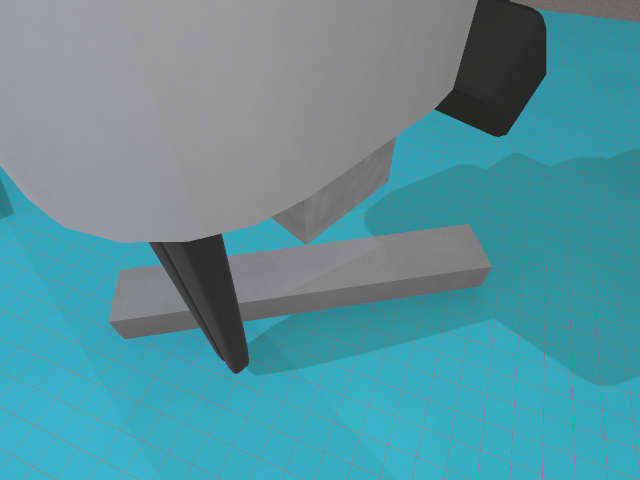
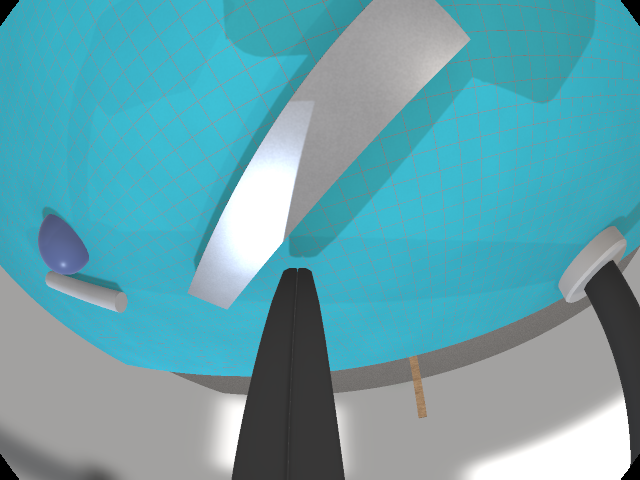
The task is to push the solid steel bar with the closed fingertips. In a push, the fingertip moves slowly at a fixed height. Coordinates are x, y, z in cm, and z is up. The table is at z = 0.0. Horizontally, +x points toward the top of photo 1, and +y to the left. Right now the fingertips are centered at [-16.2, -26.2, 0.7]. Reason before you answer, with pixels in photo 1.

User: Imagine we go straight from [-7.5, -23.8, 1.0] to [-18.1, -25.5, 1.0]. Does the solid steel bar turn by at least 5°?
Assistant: Center of mass: [306, 278]
Path: [208, 189] to [200, 411]
Looking along the push, its line passes 4.1 cm right of the center of mass.
Pushing on the right turns it counterclockwise.
Answer: Yes
